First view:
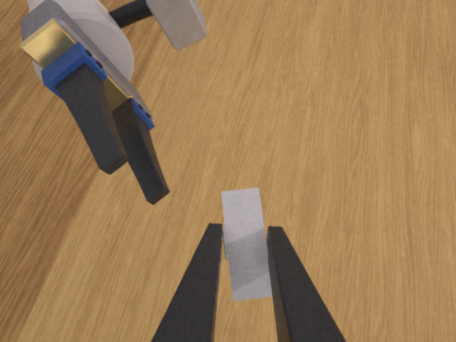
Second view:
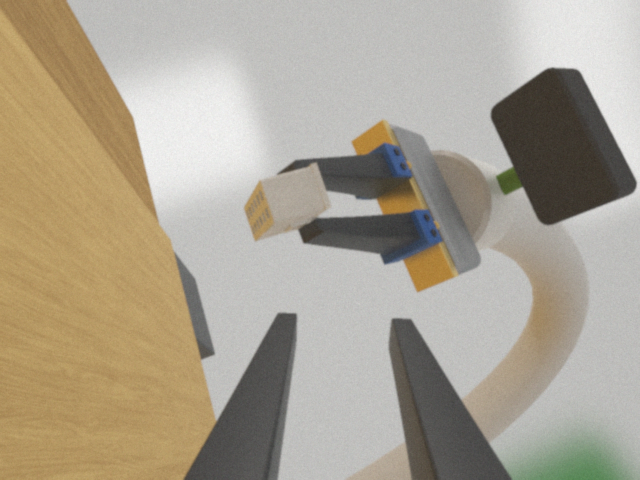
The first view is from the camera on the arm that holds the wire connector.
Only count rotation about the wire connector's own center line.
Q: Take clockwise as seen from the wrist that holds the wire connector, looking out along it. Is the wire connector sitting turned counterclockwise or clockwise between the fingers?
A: Counterclockwise
